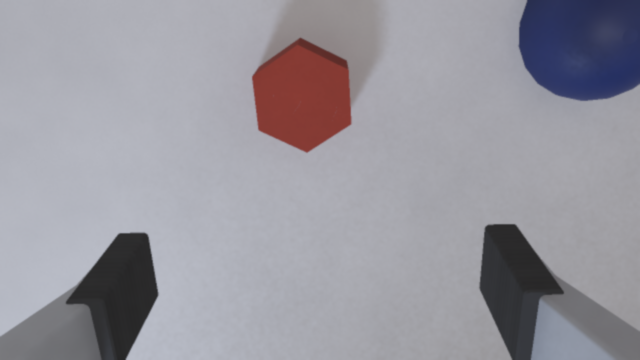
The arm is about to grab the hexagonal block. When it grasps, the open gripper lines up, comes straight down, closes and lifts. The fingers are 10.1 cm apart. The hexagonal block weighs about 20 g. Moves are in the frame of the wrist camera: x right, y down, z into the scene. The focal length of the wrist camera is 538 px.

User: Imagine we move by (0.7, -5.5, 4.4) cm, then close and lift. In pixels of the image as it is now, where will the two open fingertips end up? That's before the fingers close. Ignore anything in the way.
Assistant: (205, 106) and (464, 98)

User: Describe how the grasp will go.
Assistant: It's held firmly, and lifts cleanly.

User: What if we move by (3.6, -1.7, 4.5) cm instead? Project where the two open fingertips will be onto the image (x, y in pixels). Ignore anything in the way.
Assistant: (280, 203) and (539, 197)

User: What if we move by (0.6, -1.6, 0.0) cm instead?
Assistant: (172, 215) and (500, 207)

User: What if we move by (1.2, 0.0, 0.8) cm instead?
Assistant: (199, 261) and (513, 254)

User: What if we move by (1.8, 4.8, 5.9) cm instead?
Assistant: (239, 358) and (481, 353)

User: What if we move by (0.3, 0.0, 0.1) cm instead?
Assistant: (165, 263) and (489, 256)
